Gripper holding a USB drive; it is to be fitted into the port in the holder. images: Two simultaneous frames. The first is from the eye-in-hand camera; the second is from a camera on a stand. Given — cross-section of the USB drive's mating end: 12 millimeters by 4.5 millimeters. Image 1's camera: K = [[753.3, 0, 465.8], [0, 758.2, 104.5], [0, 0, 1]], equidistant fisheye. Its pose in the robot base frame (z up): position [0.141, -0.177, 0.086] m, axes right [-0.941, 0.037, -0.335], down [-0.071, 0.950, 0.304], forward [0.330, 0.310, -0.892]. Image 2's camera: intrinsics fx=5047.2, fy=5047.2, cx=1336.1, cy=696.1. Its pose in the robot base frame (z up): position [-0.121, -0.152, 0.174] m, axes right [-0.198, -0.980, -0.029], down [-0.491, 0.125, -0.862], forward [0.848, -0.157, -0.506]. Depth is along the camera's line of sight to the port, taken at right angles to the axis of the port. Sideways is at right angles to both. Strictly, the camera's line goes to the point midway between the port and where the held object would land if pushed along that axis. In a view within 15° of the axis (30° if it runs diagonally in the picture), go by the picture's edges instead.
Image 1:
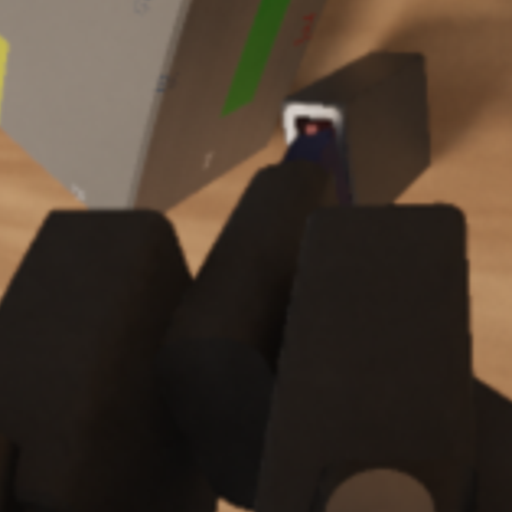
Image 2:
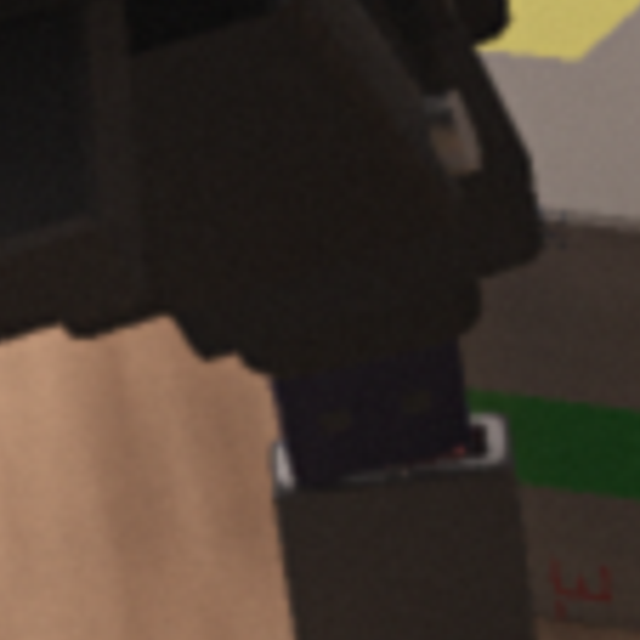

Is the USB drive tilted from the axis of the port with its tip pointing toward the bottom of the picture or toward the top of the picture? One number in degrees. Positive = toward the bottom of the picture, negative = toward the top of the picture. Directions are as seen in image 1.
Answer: -13
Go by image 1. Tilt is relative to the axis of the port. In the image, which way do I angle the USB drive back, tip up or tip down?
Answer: Tip down
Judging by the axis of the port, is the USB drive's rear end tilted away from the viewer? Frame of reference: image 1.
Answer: No
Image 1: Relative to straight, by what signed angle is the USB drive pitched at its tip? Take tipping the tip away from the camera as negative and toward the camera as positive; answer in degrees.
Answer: -16°
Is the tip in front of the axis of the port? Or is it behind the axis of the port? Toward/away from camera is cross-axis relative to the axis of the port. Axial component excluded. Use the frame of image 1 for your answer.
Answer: In front
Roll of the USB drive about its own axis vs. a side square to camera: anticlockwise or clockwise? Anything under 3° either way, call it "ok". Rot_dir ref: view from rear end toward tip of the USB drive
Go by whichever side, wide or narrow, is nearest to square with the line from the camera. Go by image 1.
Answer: Anticlockwise
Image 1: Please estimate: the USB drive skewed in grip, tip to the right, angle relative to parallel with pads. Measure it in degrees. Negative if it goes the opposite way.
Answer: 0
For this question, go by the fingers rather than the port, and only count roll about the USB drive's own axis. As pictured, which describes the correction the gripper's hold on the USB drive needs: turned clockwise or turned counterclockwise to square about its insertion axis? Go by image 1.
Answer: It needs to be turned clockwise.
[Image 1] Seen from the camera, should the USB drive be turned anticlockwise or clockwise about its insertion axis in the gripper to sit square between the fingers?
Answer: Clockwise
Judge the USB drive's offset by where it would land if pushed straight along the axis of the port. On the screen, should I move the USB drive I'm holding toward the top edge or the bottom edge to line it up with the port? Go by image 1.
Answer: top
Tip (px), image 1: [326, 183]
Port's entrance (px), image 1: [319, 171]
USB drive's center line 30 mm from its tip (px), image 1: [265, 354]
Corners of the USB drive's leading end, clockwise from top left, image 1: [292, 135], [333, 127], [359, 228], [320, 235]
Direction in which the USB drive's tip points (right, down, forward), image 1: [-0.01, -0.32, 0.95]
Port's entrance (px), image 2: [391, 451]
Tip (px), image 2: [378, 446]
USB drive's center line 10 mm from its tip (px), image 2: [360, 341]
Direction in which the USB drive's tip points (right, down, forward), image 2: [-0.03, 0.64, 0.77]
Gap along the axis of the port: 1.2 mm
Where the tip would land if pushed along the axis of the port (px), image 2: [380, 462]
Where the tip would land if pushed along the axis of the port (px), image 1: [331, 179]
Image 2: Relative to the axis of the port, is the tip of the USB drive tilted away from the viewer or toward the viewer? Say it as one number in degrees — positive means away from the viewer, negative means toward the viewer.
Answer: 20
